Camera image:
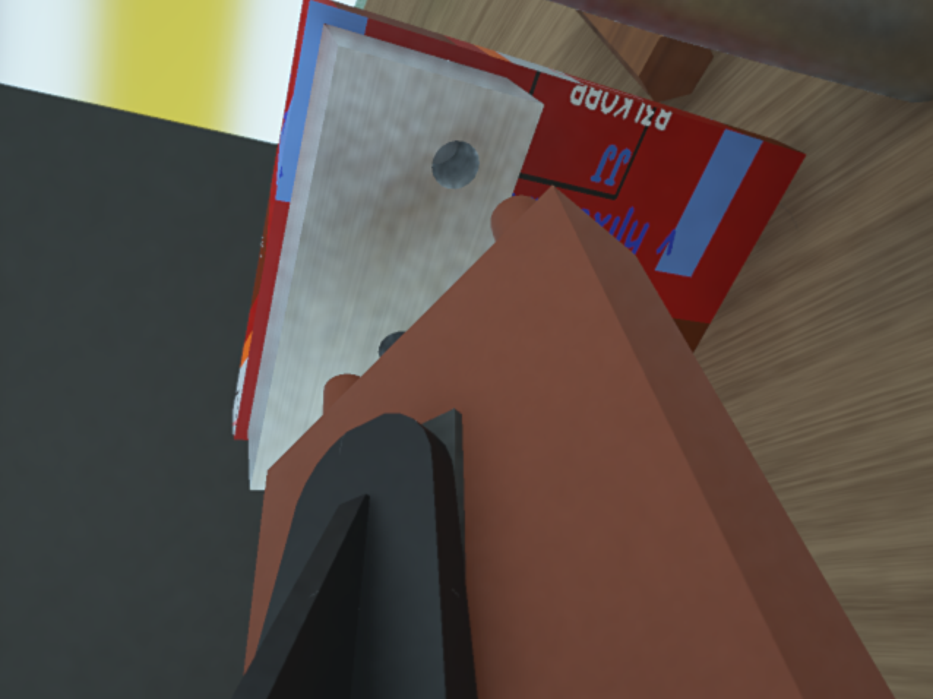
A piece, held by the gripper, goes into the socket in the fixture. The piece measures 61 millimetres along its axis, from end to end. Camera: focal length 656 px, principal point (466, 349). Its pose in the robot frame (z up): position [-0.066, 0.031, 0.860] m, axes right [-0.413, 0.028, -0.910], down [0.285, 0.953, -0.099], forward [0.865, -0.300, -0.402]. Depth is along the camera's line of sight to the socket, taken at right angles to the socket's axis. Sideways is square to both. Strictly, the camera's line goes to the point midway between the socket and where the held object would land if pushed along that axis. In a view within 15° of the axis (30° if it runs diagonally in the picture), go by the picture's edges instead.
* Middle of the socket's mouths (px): (425, 264)
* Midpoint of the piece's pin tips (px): (424, 309)
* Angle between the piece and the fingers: 9°
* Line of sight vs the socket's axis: 31°
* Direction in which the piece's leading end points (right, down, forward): [-0.13, -0.66, 0.74]
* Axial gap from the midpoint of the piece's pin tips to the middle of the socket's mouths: 2.46 cm
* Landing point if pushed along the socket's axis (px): (389, 232)
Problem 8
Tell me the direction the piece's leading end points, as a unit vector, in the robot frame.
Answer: [0.51, -0.85, -0.11]
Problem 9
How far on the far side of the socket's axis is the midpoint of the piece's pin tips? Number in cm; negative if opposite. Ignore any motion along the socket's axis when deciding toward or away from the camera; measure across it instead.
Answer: -0.83
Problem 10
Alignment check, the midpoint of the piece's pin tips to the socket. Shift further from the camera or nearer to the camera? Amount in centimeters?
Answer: Further, 0.83 cm
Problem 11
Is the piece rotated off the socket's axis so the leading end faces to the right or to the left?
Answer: Right
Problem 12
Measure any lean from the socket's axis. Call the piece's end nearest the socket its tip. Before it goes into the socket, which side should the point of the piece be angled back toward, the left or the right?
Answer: It should be angled back toward the left.
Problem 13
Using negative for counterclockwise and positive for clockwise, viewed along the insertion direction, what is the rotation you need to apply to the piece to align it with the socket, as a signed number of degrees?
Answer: -23°
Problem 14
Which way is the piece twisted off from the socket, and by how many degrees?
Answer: Clockwise, 23°
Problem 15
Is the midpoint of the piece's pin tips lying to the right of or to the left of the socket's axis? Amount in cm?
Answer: Left, 0.31 cm
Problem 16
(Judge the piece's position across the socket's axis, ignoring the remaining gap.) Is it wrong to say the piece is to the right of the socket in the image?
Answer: Yes
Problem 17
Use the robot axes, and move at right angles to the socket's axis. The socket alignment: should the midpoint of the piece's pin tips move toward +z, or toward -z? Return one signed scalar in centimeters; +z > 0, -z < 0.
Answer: -0.76
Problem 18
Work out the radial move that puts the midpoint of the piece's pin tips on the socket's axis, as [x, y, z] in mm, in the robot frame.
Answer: [3.5, 2.8, -7.6]
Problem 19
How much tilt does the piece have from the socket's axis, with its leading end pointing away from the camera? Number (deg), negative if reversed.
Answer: -3
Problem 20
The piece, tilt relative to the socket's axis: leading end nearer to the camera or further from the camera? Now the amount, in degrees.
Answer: Nearer, 3°
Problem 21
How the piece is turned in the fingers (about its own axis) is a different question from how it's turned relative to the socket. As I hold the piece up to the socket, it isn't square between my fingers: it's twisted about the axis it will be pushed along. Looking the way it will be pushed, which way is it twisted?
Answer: Counterclockwise
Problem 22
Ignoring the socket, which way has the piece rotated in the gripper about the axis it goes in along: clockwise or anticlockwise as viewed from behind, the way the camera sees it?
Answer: anticlockwise
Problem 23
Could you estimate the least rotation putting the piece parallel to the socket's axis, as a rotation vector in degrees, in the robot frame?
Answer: [-5, -4, 8]
